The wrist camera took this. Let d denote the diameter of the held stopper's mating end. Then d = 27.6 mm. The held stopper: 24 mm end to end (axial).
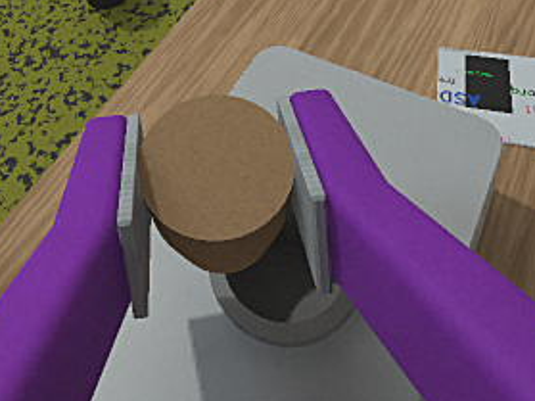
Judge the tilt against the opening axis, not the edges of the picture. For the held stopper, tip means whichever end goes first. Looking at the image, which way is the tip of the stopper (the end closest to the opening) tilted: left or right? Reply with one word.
left
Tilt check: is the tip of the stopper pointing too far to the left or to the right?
left
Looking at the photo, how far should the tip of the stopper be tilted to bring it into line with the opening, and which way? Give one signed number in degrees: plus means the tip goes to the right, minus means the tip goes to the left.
4°
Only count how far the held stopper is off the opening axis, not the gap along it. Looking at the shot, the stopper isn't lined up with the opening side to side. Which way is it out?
Left
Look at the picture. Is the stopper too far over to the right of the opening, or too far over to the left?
left
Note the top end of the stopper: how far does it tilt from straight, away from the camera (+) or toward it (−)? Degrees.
-3°
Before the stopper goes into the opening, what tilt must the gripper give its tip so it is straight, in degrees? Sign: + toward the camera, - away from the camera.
+3°
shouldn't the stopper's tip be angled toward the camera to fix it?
yes
